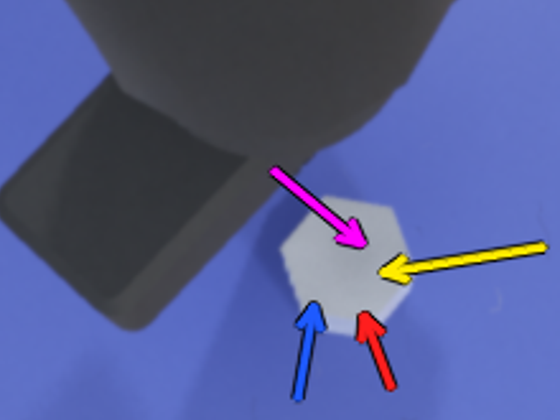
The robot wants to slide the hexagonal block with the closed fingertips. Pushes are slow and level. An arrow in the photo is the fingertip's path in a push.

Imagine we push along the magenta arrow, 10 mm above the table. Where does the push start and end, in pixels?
From [274, 171] to [361, 243]

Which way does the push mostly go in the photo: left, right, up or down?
right

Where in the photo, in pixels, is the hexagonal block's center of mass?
[348, 270]

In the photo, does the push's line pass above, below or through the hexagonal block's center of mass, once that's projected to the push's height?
Above it

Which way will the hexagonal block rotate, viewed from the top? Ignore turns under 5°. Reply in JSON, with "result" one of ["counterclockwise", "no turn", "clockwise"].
{"result": "clockwise"}
